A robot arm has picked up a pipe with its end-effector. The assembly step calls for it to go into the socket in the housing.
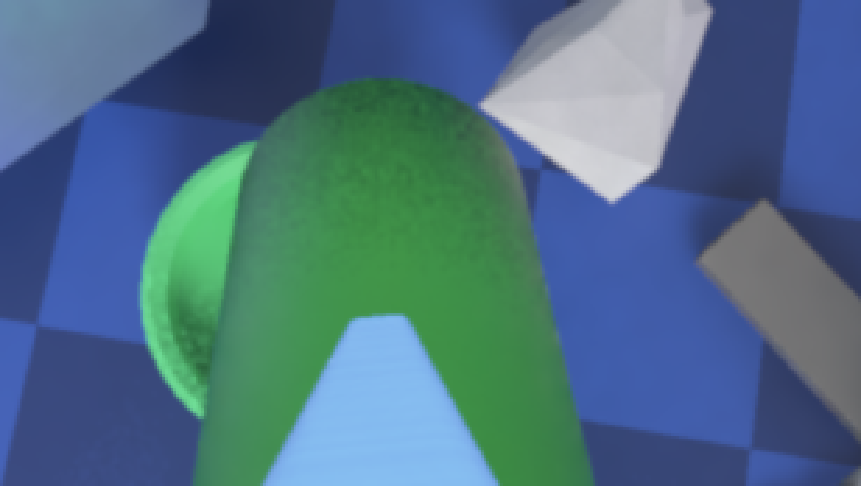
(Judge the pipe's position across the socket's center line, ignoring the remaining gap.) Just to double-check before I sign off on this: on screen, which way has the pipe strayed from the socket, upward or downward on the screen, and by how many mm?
Upward, 7 mm
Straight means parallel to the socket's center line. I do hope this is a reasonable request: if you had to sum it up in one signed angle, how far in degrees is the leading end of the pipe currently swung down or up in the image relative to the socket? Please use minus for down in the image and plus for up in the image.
+34°
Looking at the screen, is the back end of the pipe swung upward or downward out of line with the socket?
downward
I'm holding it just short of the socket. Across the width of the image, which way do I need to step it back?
To the left.
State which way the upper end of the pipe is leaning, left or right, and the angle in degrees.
Right, 4 degrees
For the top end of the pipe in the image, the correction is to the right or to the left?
left
